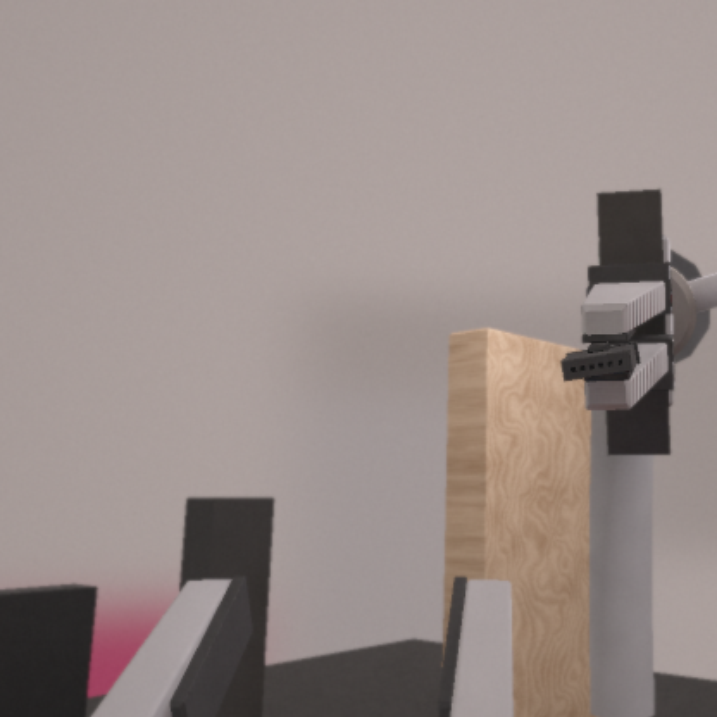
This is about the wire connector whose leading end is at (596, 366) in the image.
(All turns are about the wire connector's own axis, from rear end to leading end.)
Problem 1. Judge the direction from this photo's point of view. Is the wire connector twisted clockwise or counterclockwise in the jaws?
Counterclockwise

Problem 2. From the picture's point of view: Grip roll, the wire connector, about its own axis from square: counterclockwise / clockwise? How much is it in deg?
Counterclockwise, 7 deg

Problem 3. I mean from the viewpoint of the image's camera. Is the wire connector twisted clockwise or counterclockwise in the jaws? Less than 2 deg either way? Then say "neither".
Counterclockwise

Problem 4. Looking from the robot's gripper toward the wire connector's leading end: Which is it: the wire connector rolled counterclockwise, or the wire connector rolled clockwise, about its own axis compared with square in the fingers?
Clockwise

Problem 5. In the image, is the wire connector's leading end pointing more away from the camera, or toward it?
Toward
